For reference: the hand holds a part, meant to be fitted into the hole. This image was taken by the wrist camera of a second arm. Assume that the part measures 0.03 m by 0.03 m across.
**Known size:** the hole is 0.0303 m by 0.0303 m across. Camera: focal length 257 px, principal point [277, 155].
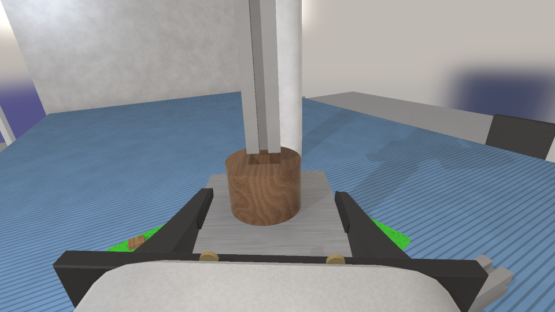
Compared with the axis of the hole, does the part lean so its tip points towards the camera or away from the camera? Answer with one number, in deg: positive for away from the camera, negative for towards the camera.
0
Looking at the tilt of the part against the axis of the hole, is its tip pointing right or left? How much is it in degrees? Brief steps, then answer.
Tip at [264, 147]
50 mm back along its center line: [260, 92]
If it were straight, that would be at [260, 92]
The difference has a component of 0.0 px left
At about 1.17 px/mm, that's 0.0 / 1.17 = 0.0 mm
Its back end leans asin(0.0 / 50) = 0° that way
Answer: 0°
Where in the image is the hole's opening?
[264, 157]
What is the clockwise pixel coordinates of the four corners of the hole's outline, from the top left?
[250, 151], [280, 150], [281, 163], [247, 164]
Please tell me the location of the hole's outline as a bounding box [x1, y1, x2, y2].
[247, 150, 281, 164]
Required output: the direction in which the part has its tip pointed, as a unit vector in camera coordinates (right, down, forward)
[0.04, 0.92, 0.39]
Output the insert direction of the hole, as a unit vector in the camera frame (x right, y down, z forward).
[0.04, 0.92, 0.39]
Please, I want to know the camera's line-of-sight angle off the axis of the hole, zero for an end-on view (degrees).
67°
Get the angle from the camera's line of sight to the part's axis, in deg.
69°
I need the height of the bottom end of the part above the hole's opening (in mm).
10.4 mm
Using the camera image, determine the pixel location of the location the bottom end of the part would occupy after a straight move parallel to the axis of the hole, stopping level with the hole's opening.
[264, 157]
